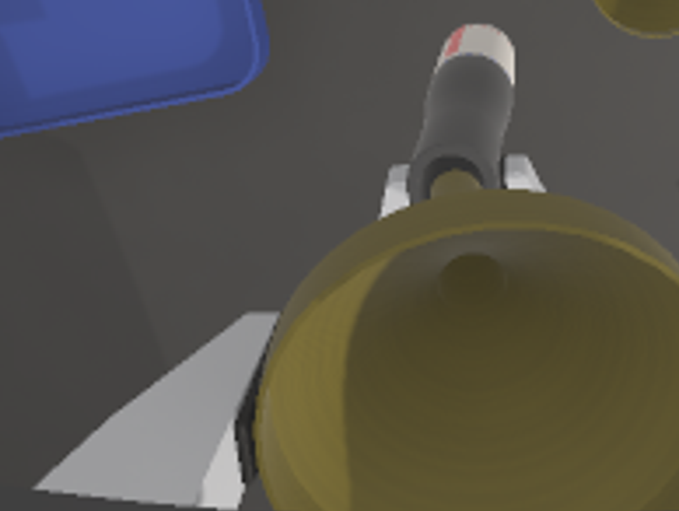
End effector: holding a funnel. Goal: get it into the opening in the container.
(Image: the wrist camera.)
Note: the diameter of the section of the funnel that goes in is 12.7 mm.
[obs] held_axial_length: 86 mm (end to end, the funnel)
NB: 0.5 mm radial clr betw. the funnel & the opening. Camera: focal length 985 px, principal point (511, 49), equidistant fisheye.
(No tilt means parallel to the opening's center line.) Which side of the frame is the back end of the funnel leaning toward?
Right

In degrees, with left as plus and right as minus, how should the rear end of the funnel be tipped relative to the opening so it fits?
+7°

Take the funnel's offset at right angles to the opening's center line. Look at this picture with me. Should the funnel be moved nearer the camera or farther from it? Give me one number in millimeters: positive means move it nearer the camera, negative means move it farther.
-1.8 mm

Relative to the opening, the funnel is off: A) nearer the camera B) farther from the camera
A

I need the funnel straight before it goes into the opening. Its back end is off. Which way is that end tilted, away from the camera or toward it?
Toward the camera.

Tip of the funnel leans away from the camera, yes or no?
Yes

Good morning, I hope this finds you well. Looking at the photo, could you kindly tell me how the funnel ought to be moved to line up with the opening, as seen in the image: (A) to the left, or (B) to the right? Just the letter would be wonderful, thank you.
A
